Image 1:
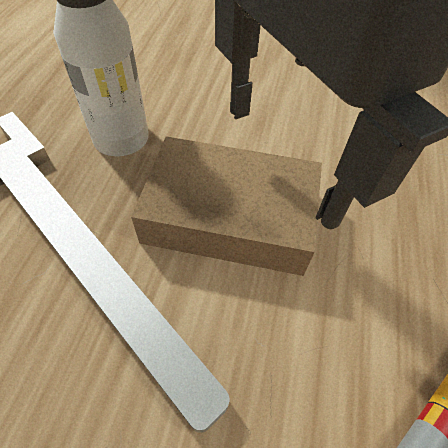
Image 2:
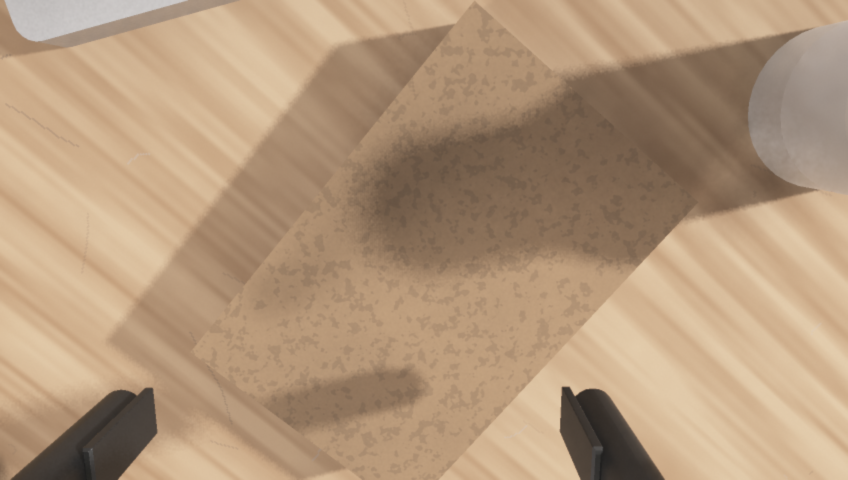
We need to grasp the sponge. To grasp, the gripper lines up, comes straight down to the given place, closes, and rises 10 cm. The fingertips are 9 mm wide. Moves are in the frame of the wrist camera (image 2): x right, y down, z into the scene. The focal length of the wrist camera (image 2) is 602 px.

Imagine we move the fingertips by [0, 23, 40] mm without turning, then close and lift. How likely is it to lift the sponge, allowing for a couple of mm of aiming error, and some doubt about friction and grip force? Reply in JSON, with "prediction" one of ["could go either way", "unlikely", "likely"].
{"prediction": "unlikely"}

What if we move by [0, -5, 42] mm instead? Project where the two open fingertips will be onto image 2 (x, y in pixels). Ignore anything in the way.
[228, 345] and [523, 344]

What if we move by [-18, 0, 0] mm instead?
[58, 409] and [462, 408]
